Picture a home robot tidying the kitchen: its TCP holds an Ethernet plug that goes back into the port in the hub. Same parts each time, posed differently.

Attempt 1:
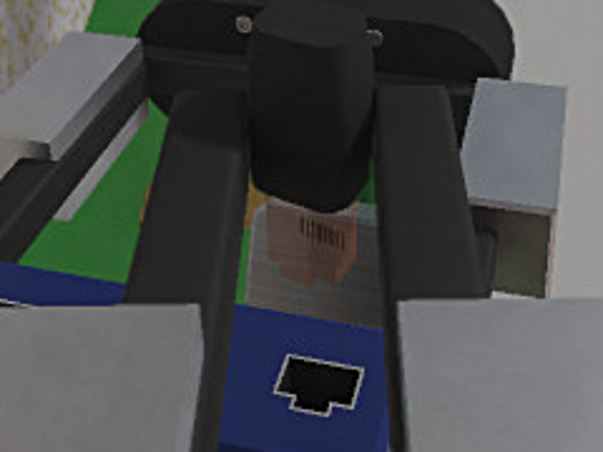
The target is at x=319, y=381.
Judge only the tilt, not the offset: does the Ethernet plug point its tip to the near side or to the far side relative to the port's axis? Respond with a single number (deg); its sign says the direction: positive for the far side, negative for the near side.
+1
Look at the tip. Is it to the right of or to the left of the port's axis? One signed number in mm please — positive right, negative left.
-0.2
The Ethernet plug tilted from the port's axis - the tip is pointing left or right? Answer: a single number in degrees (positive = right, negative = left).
-1
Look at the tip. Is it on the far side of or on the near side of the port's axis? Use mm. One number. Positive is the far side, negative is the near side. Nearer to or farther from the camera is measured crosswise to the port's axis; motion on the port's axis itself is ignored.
+2.0
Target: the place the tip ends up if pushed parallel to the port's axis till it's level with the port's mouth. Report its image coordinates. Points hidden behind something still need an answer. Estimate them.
x=317, y=371

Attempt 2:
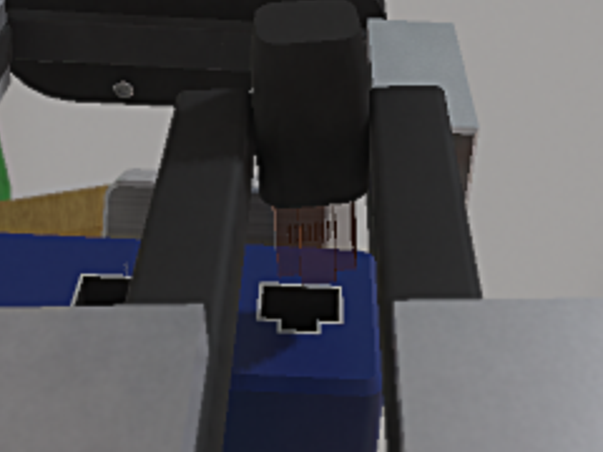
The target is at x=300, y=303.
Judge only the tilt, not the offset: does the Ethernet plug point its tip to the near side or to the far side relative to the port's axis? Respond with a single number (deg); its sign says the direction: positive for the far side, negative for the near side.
+2
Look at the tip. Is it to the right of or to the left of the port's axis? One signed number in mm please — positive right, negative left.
+1.9
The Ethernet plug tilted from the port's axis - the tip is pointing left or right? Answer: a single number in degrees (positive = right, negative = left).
+4
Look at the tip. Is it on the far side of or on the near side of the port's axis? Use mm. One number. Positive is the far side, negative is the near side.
+0.1
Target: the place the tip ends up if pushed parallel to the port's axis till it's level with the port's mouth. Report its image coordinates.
x=312, y=303

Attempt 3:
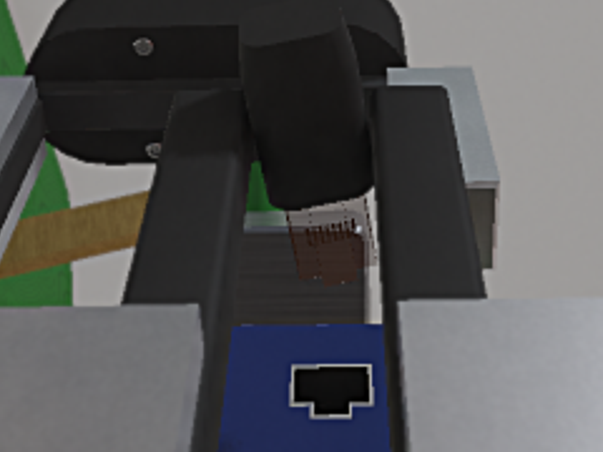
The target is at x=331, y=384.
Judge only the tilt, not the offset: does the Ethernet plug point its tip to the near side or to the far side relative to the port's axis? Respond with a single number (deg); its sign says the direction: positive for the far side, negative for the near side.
0
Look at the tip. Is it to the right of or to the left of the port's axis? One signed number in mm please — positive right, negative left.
+1.4
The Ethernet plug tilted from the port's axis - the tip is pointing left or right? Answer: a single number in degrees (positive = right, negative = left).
+7
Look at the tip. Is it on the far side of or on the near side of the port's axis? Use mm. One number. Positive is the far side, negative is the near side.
+1.3
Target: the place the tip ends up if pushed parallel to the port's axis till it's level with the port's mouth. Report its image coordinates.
x=340, y=378

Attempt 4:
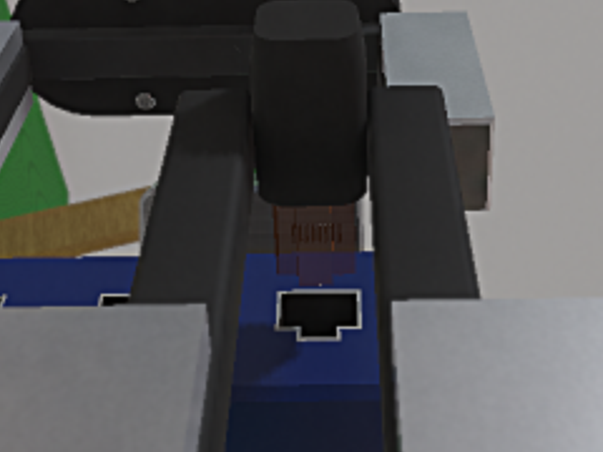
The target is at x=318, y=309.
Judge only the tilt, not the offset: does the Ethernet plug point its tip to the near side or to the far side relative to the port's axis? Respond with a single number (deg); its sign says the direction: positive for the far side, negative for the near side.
0
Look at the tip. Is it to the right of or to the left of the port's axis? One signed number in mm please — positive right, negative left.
0.0
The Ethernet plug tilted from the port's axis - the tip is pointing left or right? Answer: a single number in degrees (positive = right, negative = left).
0
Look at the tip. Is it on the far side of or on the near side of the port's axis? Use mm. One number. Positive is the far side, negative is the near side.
0.0
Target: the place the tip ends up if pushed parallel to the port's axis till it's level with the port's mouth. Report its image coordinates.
x=318, y=309

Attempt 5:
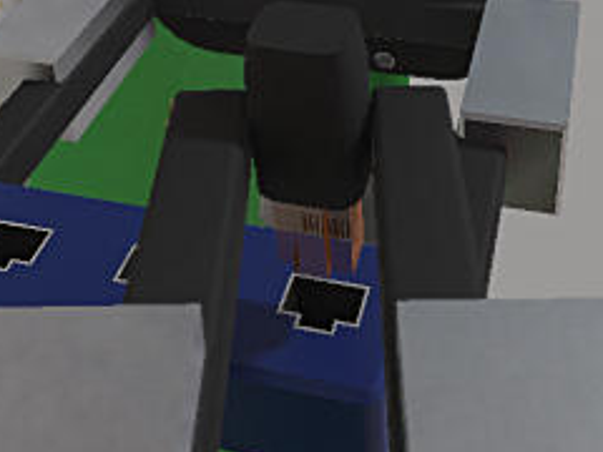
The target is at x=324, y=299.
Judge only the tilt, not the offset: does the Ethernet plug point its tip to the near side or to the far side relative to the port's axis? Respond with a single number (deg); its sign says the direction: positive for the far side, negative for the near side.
0
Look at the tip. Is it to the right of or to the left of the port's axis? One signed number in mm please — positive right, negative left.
+0.2
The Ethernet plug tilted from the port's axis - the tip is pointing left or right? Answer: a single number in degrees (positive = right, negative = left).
0
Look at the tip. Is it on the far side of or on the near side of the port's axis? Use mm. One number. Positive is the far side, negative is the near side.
0.0
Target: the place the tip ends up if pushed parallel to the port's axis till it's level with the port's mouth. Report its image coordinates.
x=325, y=299

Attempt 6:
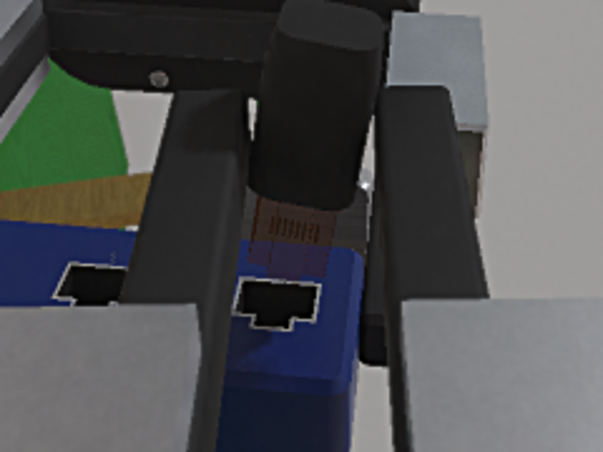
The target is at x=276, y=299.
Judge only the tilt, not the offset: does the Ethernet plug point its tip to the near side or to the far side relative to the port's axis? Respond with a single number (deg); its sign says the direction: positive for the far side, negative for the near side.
+2
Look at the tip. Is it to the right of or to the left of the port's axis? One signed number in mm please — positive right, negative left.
+1.9
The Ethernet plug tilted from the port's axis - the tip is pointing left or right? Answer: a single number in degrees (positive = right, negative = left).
-8
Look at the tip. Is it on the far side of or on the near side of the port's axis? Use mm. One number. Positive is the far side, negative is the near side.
-0.4
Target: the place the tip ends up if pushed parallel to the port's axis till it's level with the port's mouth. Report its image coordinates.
x=289, y=301

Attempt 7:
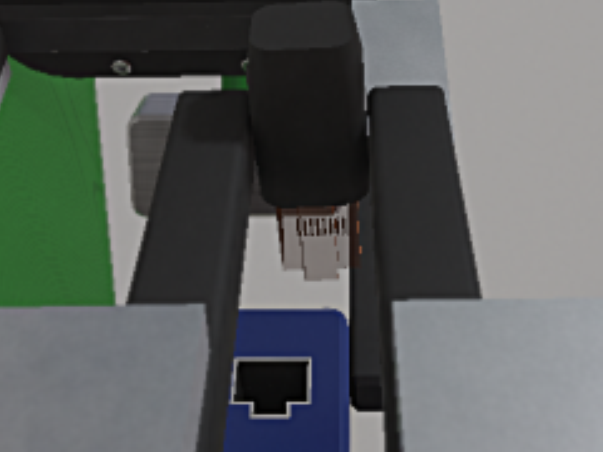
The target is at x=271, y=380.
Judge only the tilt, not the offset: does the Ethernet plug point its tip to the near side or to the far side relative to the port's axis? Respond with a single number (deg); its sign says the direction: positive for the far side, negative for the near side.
-10
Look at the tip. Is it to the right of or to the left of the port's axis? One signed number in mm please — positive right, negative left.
+9.8
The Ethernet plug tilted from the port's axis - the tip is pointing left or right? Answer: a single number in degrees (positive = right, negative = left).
+1
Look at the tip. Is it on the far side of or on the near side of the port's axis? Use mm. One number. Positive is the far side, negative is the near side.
+4.3
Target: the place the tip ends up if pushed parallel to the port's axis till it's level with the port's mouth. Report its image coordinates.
x=327, y=349
